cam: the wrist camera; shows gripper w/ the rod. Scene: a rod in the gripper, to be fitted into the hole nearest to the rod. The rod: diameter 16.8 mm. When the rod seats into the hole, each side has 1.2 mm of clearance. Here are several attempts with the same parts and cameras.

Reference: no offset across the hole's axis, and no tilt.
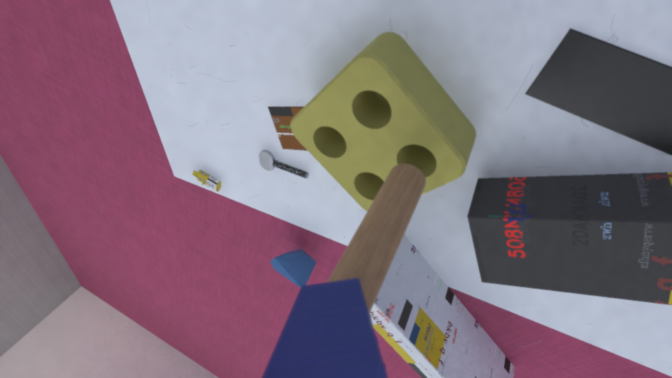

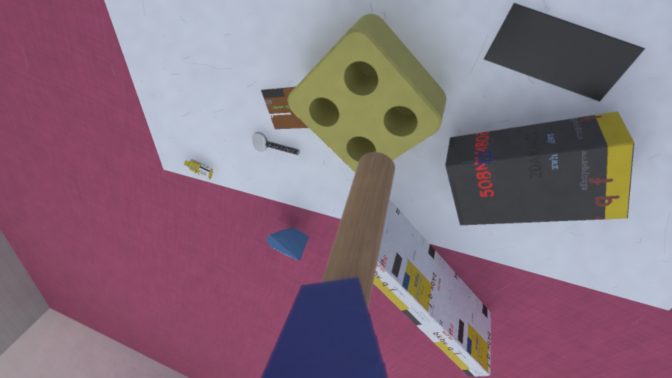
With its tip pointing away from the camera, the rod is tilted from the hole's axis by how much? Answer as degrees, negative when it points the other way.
-2

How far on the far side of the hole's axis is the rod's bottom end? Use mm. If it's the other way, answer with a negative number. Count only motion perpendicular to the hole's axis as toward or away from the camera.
-4

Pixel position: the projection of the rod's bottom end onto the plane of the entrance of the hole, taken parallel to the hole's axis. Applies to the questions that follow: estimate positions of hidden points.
(398, 113)

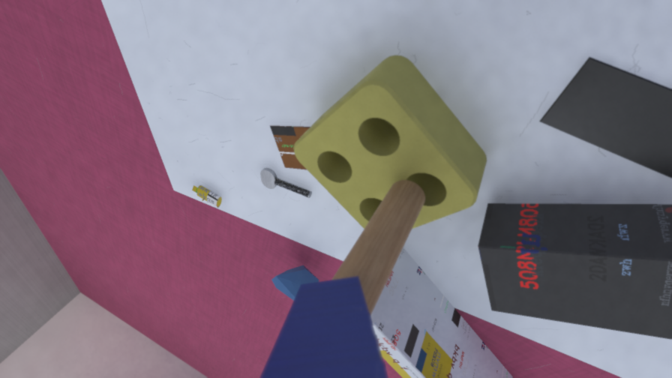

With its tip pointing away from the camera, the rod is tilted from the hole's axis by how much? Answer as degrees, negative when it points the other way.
6

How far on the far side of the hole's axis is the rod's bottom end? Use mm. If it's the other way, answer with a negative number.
5

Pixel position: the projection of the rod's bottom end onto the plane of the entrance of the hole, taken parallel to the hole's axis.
(408, 192)
